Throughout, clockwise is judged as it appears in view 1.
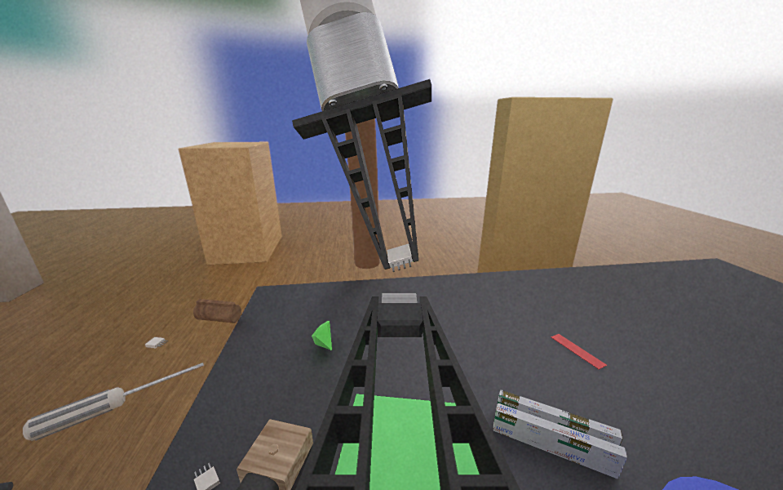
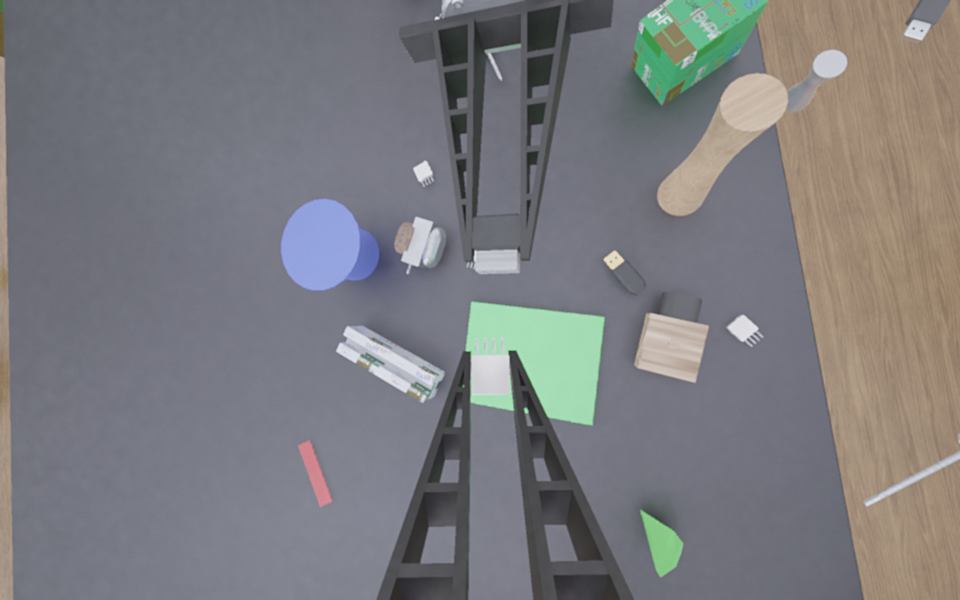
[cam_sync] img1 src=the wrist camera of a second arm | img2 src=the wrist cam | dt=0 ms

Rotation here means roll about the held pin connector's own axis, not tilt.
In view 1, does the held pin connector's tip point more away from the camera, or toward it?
Toward
